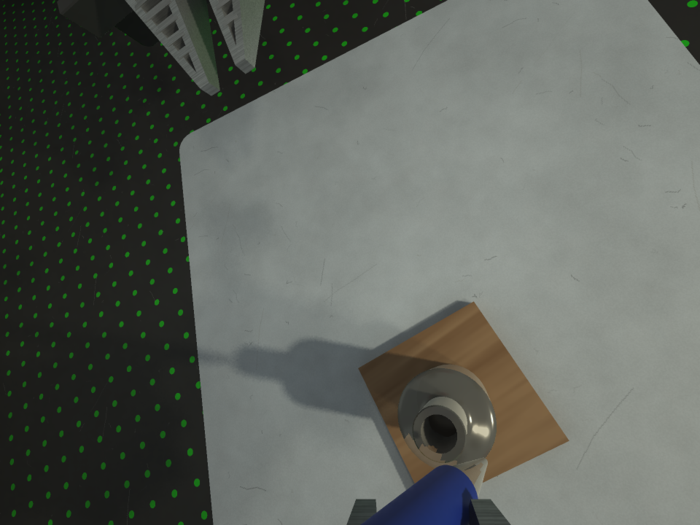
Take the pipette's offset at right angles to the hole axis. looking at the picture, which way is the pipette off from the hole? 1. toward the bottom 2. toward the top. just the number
1
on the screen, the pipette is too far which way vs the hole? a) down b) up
a
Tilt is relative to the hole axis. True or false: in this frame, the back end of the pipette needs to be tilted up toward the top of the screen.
True
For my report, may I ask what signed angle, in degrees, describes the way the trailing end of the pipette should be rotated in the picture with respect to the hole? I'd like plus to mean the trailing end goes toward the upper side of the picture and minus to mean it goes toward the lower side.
+2°
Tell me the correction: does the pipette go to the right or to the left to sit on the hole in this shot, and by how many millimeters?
To the left, 12.2 millimeters
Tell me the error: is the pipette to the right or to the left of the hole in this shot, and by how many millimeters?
To the right, 12.2 millimeters
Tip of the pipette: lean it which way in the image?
Left
